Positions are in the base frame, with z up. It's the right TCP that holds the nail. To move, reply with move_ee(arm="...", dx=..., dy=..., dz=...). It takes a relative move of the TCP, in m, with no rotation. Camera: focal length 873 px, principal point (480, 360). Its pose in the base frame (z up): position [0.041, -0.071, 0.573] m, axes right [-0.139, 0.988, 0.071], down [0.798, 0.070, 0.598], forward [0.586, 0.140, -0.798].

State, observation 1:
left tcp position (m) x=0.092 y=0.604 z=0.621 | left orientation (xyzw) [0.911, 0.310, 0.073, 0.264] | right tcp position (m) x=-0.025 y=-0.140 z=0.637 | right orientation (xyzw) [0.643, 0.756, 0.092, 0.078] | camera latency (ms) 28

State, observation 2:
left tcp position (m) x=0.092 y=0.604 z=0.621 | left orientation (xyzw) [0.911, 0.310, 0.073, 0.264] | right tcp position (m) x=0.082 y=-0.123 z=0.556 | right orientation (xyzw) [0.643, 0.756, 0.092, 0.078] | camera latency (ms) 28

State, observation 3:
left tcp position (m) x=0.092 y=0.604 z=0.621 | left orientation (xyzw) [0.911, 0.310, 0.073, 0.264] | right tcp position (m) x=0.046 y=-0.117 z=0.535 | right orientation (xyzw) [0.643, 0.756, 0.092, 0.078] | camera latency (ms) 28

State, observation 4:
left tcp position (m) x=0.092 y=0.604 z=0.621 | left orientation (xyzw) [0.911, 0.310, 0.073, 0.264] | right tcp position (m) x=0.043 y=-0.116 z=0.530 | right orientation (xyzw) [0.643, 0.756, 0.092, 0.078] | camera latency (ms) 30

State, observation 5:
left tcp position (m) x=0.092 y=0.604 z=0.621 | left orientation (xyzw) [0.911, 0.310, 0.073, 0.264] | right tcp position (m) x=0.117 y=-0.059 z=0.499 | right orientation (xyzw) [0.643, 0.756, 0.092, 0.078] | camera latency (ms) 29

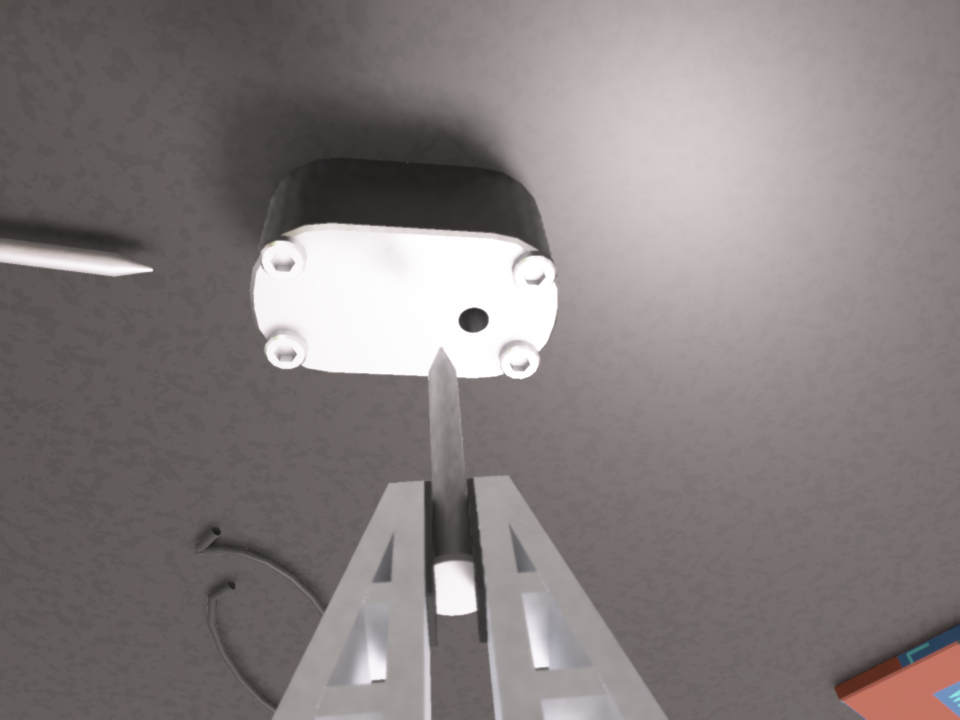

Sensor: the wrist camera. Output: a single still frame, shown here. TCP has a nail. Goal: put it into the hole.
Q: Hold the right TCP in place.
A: move_ee(arm="right", dx=0.000, dy=0.000, dz=0.000)

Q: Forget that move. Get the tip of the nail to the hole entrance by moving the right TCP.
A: move_ee(arm="right", dx=0.002, dy=0.006, dz=-0.012)

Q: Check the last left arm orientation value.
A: [0.911, 0.310, 0.073, 0.264]
